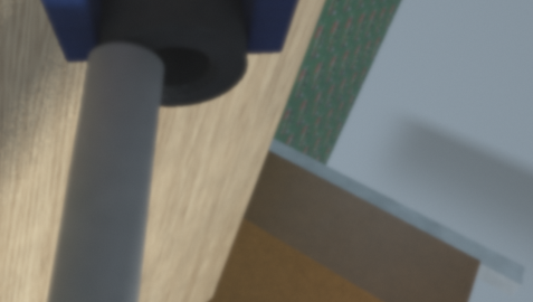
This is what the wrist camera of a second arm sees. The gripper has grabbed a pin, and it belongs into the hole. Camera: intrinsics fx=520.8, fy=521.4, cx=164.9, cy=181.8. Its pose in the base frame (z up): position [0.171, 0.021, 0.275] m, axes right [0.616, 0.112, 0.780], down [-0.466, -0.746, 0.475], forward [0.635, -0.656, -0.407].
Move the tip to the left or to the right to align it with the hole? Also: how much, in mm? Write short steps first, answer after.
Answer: Tip at (126, 65), hole at (173, 73)
Gap along the axis ≈ 0.9 mm
Pushed straight in, it lands at (126, 60)
Its miss has a component of 47.6 px to the left
Scale that way ≈ 7.09 px/mm
Offset = 47.6 / 7.09 = 6.7 mm
=> 6.7 mm right
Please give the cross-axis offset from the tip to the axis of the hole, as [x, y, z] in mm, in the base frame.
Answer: [5.7, -2.2, 4.3]
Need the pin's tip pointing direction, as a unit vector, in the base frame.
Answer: [0.71, 0.48, -0.51]
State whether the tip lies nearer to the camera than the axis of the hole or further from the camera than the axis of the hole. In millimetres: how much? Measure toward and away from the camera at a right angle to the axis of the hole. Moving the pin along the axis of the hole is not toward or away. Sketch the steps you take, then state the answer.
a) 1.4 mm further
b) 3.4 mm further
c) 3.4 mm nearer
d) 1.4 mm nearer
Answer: Tip at (126, 65), hole at (173, 73)
Gap along the axis ≈ 0.9 mm
Pushed straight in, it lands at (126, 60)
Its miss has a component of 13.2 px nearer to the camera
Scale that way ≈ 3.94 px/mm
Offset = 13.2 / 3.94 = 3.4 mm
=> c
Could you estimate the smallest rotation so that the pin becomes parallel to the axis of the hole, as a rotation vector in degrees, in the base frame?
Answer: [-3, 6, 2]
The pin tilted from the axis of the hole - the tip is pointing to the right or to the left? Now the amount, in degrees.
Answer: 7° right
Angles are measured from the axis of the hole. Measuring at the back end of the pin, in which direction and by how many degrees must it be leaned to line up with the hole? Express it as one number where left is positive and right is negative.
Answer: -7°
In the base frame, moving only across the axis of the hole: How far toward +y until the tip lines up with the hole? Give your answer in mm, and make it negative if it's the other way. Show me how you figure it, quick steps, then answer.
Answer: Move to the right ≈ 6.7 mm, along [0.64, 0.11, 0.76]
Move further from the camera ≈ 3.4 mm, along [0.42, -0.88, -0.23]
y: 6.7 × 0.11 + 3.4 × -0.88 = -2.3 mm
=> -2.3
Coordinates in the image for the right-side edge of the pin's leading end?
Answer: (163, 69)
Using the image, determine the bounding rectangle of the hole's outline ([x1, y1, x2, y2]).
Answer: [136, 51, 210, 91]
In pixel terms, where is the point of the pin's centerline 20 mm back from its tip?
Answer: (106, 203)
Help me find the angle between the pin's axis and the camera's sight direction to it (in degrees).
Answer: 57
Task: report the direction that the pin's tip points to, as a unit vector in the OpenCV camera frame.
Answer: [0.09, -0.93, 0.35]
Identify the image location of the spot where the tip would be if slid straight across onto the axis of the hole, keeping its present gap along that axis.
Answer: (174, 78)
